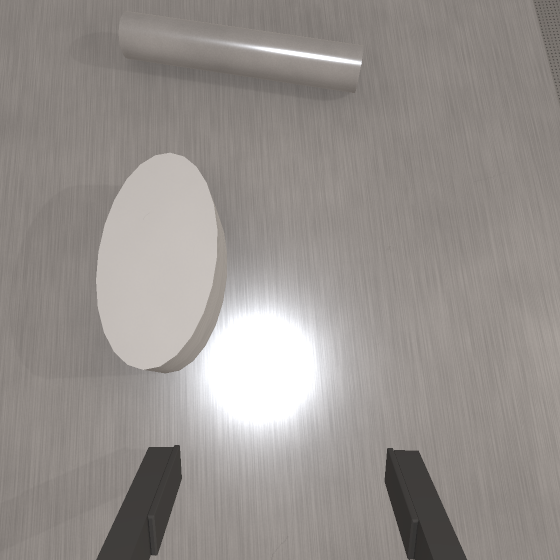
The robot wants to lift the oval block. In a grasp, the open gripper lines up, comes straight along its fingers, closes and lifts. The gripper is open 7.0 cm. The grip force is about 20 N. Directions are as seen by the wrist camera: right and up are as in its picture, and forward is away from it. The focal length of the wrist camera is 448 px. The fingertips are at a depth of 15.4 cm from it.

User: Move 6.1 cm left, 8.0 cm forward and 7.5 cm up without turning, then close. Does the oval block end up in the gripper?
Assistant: Yes

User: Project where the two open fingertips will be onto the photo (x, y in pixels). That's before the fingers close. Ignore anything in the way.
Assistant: (99, 255) and (232, 256)

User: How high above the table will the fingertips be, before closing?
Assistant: 0.9 cm

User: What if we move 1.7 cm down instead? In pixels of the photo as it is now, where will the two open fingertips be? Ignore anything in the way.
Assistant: (181, 510) and (385, 513)

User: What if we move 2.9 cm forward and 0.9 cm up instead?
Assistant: (196, 410) and (368, 412)

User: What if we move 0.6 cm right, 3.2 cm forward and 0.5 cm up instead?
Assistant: (211, 418) and (381, 420)
